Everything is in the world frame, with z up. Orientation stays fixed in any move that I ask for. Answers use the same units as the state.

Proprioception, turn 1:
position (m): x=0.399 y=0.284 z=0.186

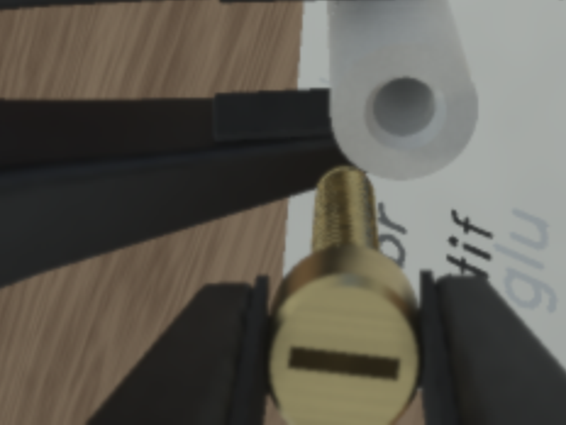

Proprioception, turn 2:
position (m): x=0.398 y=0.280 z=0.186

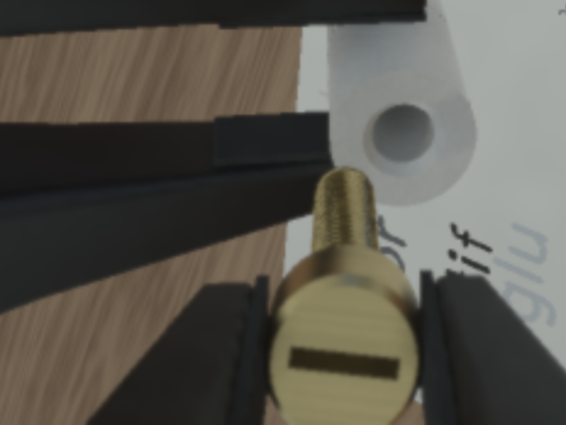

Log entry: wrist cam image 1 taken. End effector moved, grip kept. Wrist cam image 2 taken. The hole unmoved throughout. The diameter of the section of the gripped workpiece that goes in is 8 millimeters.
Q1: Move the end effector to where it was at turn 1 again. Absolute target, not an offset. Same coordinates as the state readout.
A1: x=0.399 y=0.284 z=0.186

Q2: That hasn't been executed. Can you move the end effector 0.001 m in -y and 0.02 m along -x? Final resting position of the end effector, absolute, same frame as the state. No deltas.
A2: x=0.378 y=0.279 z=0.186
